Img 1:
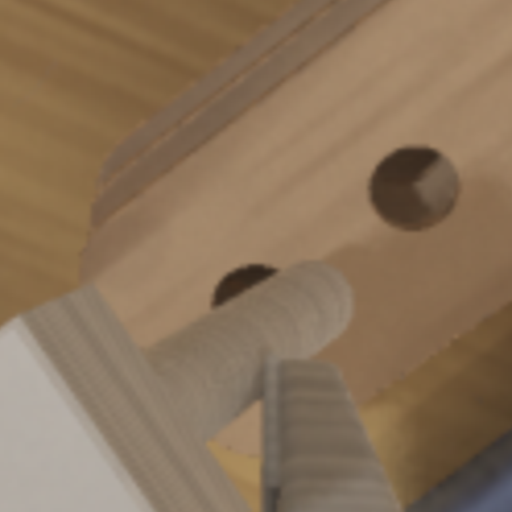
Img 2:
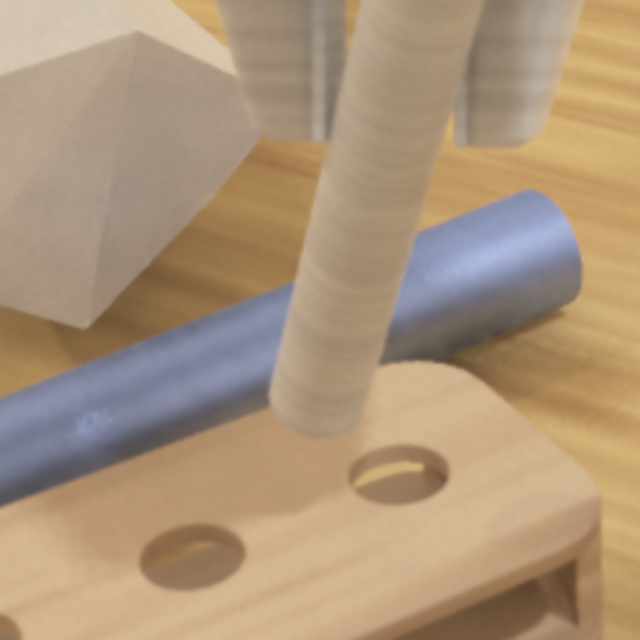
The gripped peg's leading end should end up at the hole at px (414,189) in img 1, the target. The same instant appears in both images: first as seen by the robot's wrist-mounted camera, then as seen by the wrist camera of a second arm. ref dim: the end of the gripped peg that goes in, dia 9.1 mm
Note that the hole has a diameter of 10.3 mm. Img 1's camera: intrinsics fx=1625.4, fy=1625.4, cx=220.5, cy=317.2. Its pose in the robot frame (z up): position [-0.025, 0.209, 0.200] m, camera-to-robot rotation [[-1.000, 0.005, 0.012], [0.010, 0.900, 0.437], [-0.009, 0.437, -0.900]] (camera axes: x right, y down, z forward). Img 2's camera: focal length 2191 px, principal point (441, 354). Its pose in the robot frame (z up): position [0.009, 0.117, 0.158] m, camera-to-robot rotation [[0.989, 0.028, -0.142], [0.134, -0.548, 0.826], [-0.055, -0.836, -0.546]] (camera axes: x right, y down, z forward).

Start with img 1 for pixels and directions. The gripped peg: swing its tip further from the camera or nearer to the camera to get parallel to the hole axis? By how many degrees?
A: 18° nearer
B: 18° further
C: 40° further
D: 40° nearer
A

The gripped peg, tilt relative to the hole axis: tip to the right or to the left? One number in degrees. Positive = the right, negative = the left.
14

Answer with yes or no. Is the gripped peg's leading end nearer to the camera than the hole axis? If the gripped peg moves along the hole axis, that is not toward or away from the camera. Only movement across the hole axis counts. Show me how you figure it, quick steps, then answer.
Img 1: tip at (312, 301), hole at (414, 189)
Img 2: tip at (317, 400), hole at (192, 556)
Let g be the gap along the axis, d the offset away from img 1's camera, and s the offset to the right in img 1
s ≈ -13.2 mm
In img 1 it looks 8.8 mm out along the axis: 0.38 g + 0.92 d + 0.09 s = 8.8
In img 2 it looks 12.7 mm out along the axis: 0.79 g + 0.6 d + 0.08 s = 12.7
Solving: g = 13.4 mm, d = 5.3 mm
So: no

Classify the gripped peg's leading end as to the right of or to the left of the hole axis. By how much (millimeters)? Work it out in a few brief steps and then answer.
Tip at (312, 301), hole at (414, 189)
Gap along the axis ≈ 13.4 mm
Pushed straight in, it lands at (307, 252)
Its miss has a component of 116.2 px to the left
Scale that way ≈ 8.81 px/mm
Offset = 116.2 / 8.81 = 13.2 mm
So: left, 13.2 mm
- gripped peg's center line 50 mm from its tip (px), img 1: (154, 410)
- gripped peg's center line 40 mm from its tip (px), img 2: (397, 97)
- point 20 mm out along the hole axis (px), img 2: (166, 383)
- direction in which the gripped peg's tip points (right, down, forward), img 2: [-0.20, 0.63, 0.75]
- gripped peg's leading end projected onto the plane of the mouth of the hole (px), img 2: (328, 512)

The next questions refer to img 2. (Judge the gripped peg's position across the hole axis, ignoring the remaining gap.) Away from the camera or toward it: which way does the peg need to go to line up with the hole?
toward

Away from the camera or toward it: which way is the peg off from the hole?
away
